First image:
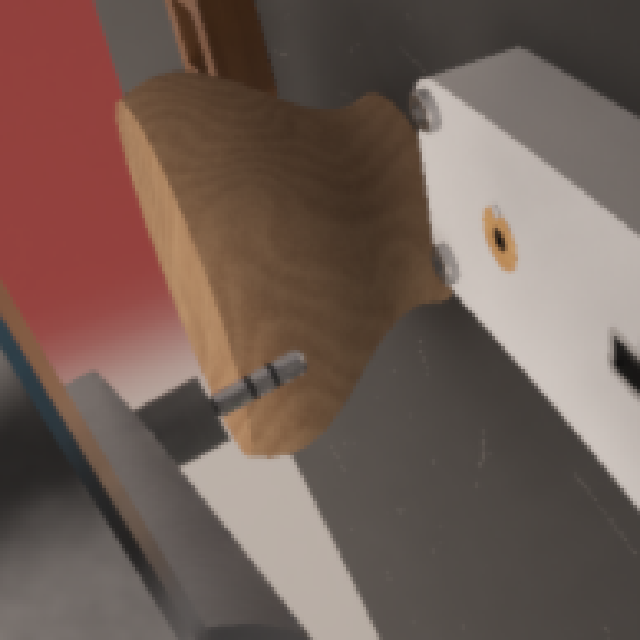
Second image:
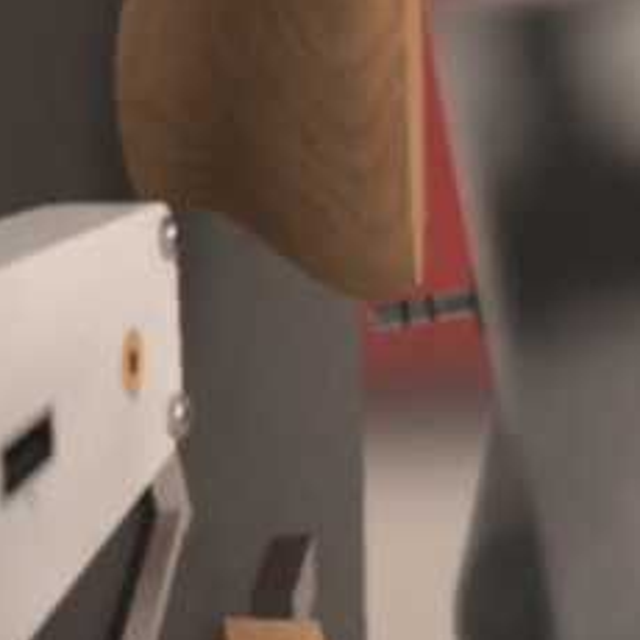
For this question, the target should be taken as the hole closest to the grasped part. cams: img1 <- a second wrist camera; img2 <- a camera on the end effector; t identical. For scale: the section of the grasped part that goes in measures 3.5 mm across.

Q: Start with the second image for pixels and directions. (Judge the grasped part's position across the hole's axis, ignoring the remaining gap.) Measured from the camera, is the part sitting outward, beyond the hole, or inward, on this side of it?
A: Inward
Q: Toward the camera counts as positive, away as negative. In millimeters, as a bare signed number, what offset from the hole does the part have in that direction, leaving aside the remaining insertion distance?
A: 3.0
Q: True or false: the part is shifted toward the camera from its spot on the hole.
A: True
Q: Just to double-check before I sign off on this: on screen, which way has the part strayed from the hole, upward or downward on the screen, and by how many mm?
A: Upward, 5.4 mm
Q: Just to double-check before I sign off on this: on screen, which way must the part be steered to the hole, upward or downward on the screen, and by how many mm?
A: Downward, 5.4 mm
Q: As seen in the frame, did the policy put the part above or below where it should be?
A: Above
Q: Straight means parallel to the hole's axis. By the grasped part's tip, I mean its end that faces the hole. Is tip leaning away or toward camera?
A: away
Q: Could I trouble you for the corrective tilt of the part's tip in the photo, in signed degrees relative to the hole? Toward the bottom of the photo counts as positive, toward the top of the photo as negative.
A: -8°
